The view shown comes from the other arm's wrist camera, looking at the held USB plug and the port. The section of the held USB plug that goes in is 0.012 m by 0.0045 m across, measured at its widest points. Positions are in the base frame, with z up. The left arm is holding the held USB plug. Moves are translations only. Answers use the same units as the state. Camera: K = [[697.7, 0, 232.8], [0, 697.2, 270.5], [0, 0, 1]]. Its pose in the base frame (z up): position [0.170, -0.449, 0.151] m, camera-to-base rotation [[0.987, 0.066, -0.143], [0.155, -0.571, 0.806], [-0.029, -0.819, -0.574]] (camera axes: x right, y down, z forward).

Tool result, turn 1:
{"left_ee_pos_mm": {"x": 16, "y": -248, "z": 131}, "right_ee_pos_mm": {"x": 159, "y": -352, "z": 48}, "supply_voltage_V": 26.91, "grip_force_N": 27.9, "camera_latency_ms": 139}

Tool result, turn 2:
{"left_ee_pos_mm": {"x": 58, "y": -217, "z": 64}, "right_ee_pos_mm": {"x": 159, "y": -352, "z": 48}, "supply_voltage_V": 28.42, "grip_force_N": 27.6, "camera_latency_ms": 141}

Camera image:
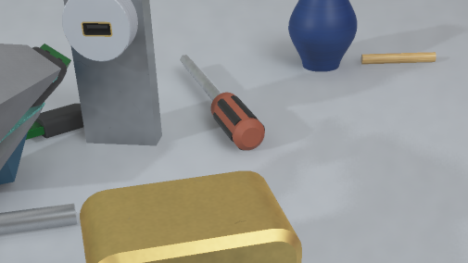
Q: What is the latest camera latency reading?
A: 141 ms

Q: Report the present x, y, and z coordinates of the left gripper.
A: {"x": 58, "y": -217, "z": 64}

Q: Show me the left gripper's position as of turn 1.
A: {"x": 16, "y": -248, "z": 131}
